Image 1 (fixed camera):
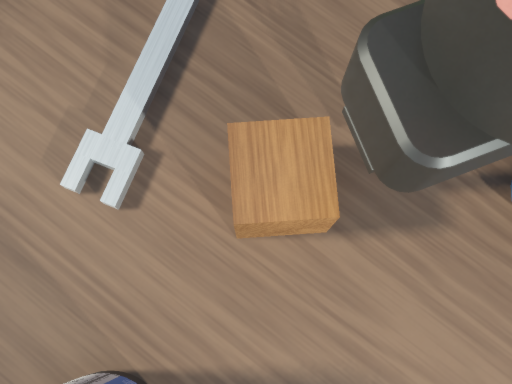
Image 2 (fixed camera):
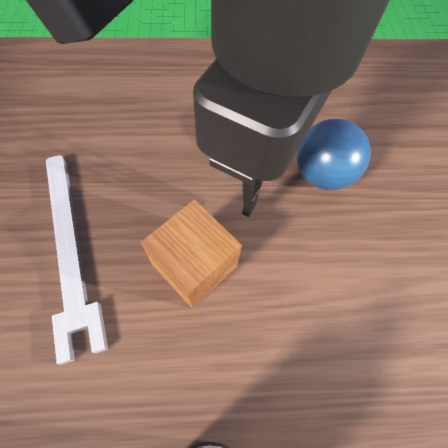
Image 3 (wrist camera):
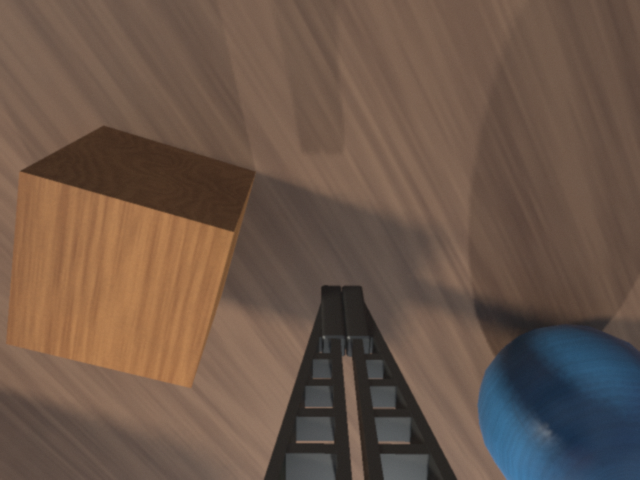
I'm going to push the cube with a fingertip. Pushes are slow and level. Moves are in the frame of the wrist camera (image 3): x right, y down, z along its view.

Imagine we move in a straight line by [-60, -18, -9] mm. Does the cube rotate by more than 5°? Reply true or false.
false

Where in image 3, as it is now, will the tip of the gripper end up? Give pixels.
[151, 240]

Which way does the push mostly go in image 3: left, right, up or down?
left

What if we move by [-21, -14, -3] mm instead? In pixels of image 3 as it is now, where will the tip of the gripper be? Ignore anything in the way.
[275, 252]

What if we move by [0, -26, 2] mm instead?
[341, 214]

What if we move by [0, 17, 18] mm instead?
[339, 335]
